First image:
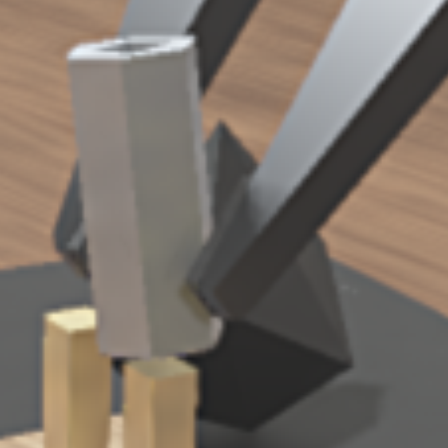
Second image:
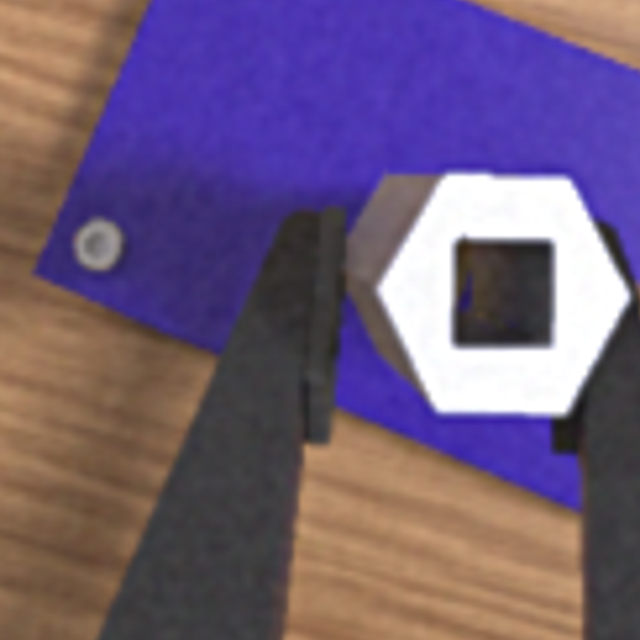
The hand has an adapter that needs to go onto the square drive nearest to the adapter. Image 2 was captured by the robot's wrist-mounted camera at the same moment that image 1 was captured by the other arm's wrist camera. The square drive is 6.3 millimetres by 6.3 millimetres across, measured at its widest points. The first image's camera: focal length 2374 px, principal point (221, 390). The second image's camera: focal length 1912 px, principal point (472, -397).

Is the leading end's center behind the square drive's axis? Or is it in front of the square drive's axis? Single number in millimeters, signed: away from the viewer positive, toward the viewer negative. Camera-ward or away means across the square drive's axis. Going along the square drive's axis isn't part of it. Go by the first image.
0
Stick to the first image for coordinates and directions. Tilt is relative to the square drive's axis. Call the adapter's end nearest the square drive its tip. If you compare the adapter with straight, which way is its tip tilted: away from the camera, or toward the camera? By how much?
Toward the camera, 4.7 degrees
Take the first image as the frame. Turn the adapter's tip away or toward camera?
away
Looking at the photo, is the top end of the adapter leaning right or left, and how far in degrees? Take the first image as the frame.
Left, 7.2°
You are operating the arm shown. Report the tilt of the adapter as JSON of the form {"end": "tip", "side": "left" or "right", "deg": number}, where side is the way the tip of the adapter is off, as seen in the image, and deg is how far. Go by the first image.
{"end": "tip", "side": "right", "deg": 7.2}
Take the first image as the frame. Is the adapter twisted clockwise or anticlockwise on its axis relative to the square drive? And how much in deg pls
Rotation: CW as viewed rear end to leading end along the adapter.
anticlockwise, 19.7 deg
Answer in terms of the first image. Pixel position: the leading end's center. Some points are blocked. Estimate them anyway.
(161, 342)
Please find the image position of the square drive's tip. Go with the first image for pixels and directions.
(160, 366)
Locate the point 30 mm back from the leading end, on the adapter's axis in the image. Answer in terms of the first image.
(135, 88)
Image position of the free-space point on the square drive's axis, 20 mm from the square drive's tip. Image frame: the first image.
(165, 202)
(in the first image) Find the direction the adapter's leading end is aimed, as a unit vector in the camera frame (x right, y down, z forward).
[0.09, 0.95, 0.28]
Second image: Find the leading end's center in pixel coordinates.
(430, 263)
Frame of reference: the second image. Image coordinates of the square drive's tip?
(431, 261)
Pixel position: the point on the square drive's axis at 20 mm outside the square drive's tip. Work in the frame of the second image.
(425, 278)
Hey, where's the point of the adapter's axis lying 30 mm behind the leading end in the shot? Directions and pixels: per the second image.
(492, 288)
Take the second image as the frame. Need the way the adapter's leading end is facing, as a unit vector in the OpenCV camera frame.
[-0.15, 0.27, 0.95]
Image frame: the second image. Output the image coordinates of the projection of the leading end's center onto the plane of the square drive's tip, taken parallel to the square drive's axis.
(431, 261)
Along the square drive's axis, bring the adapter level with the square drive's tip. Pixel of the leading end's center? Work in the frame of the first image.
(160, 366)
